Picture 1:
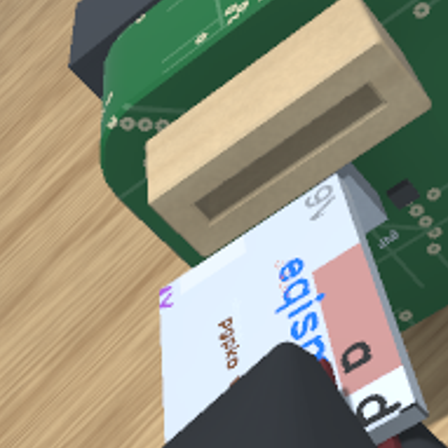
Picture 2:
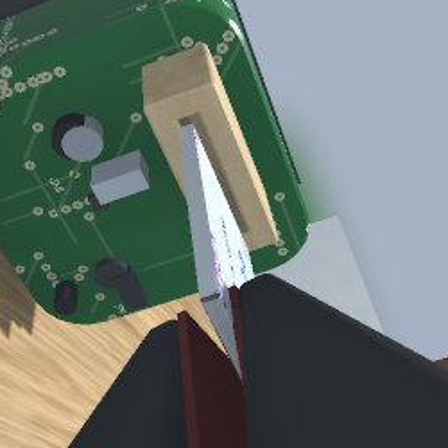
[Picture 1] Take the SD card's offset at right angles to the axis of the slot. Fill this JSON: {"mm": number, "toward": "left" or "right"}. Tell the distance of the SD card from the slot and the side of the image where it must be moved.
{"mm": 6.0, "toward": "right"}
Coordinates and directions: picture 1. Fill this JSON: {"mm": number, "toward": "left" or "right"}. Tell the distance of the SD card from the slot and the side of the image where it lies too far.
{"mm": 6.0, "toward": "left"}
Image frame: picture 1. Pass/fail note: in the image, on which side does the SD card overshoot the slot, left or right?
Left
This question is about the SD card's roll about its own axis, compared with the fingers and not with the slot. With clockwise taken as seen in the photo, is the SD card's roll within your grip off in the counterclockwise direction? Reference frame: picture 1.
No
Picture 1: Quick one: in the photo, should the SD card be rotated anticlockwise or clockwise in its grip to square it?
It should be rotated anticlockwise in its grip.
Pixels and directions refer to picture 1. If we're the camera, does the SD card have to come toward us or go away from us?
toward us
